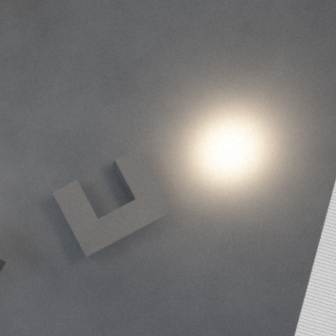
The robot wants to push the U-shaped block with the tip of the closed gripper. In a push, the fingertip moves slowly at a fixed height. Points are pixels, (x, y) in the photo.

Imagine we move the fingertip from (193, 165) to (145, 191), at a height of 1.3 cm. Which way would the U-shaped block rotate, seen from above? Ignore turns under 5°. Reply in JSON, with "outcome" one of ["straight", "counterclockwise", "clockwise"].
{"outcome": "straight"}
